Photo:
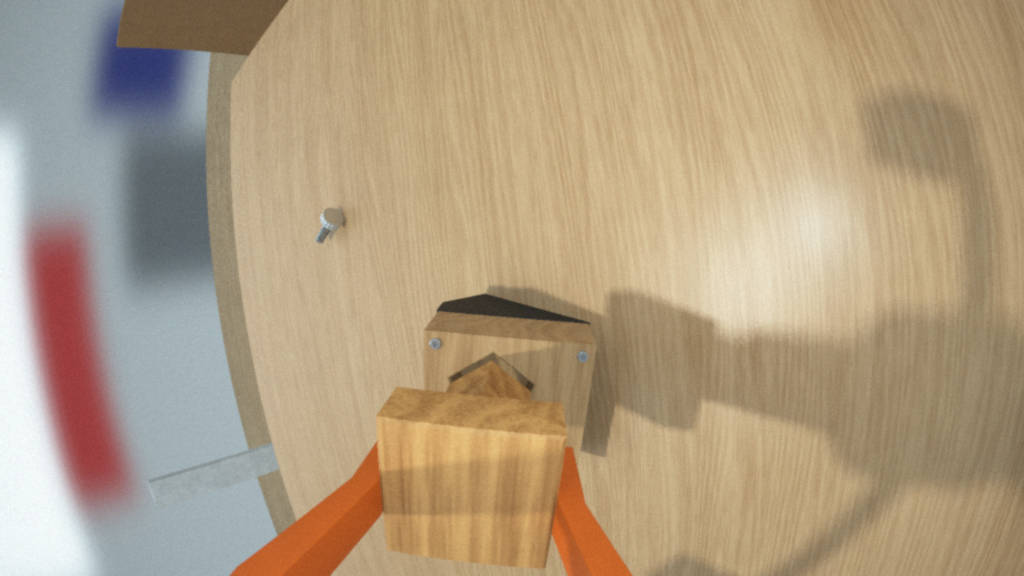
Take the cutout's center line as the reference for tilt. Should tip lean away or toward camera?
toward
